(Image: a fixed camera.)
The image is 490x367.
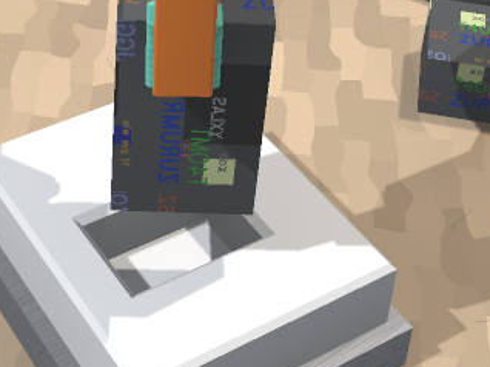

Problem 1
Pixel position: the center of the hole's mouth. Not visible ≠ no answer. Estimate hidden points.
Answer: (173, 225)

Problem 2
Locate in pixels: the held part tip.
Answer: (181, 179)

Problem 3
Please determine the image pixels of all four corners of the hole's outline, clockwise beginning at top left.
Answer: (82, 219), (207, 169), (263, 231), (135, 289)

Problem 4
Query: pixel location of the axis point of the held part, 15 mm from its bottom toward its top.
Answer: (184, 130)

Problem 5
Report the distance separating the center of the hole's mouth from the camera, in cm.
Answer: 31.2 cm

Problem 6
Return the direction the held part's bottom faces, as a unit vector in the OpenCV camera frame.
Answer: [-0.05, 0.82, 0.56]

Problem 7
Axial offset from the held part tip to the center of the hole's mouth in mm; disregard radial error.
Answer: 16.4 mm

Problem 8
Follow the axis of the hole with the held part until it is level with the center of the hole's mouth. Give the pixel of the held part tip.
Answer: (178, 231)

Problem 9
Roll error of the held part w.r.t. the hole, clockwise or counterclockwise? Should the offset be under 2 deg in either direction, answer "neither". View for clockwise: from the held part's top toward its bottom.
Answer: clockwise

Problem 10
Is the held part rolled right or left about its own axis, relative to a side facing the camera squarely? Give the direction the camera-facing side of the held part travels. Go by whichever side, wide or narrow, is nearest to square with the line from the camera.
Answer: right

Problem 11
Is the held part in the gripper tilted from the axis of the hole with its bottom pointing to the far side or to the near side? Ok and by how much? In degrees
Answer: far side, 1 deg
